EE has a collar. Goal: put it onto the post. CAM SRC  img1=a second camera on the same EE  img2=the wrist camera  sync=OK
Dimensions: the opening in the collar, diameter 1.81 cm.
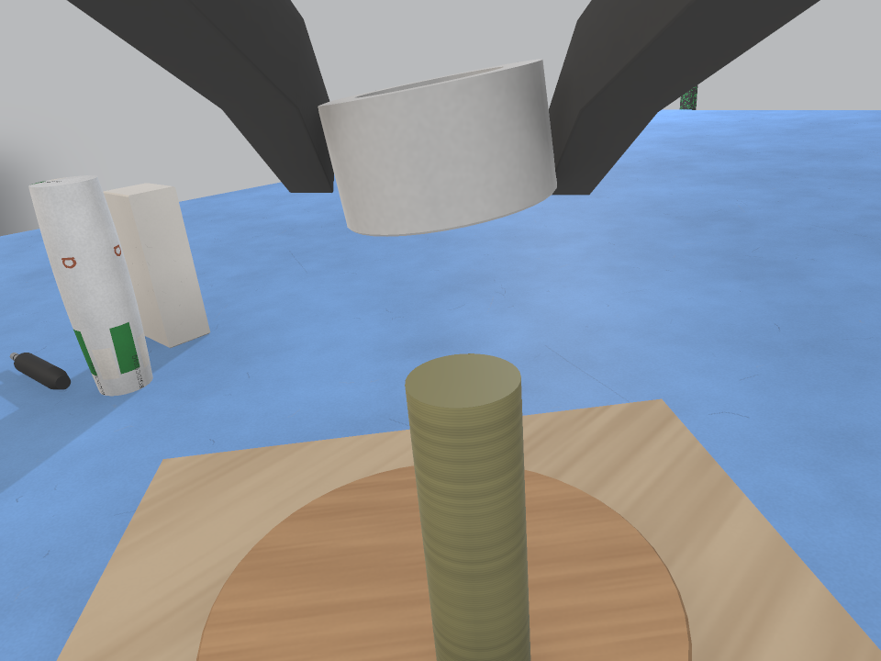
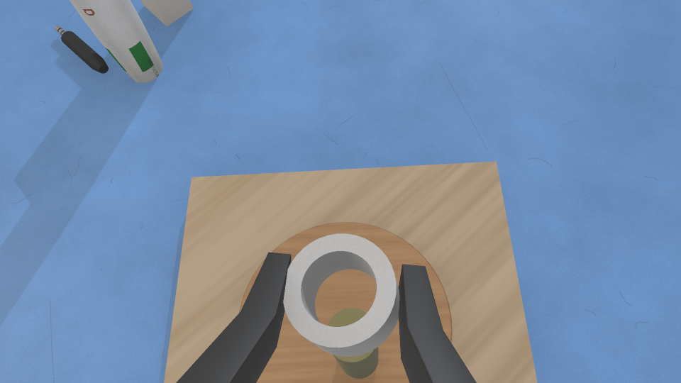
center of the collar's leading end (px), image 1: [450, 204]
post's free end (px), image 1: [462, 378]
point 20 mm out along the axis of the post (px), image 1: [451, 235]
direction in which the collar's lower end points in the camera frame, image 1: [0.19, 0.90, 0.39]
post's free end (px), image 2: [351, 334]
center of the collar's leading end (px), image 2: [348, 302]
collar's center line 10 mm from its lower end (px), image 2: [341, 292]
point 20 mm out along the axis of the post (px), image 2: [347, 321]
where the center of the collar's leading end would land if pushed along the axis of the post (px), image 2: [353, 320]
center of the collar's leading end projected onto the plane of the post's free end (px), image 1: [462, 364]
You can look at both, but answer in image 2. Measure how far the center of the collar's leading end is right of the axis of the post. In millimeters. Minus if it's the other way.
0.5
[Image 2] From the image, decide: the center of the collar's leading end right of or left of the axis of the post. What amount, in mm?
0.5 mm right
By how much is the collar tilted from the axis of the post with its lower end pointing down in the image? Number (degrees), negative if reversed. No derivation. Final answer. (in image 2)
0
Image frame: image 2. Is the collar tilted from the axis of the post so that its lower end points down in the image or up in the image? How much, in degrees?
0°
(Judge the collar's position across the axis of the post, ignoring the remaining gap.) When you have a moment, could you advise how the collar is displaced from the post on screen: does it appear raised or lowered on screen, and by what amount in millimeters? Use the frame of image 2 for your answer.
Raised, 4.3 mm
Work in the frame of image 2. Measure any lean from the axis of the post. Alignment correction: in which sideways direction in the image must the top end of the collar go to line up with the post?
Right
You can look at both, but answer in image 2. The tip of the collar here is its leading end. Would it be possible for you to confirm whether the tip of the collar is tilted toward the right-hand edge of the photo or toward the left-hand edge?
It is tilted toward the right-hand edge.
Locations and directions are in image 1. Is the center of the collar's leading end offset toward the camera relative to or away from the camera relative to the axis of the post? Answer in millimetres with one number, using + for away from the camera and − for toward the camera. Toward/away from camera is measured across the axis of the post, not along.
4.3
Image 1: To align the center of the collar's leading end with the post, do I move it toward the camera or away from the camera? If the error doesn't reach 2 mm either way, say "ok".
toward
